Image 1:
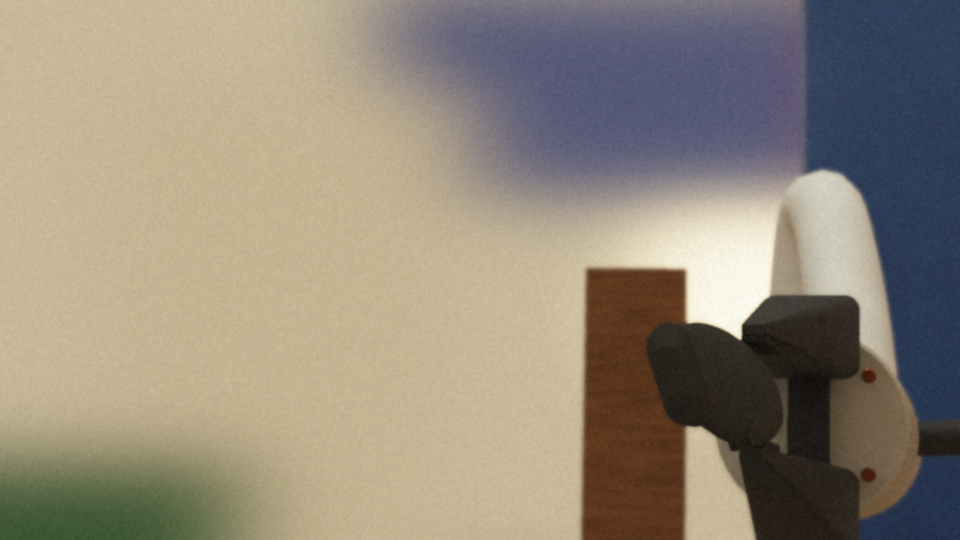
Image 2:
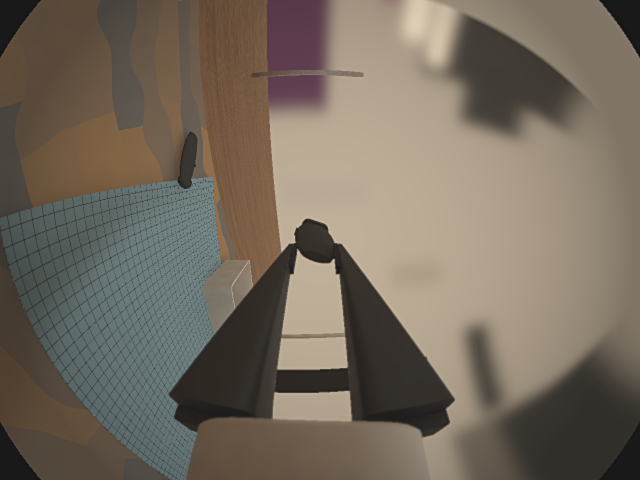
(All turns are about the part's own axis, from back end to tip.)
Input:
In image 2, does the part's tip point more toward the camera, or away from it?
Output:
Away
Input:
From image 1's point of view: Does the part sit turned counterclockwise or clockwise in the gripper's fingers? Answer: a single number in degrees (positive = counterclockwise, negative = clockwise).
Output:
19.6
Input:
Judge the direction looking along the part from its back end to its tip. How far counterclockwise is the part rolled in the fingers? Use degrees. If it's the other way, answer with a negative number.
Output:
-19.6
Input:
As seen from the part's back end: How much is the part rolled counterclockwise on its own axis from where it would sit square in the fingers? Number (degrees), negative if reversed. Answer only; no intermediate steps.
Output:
-19.6
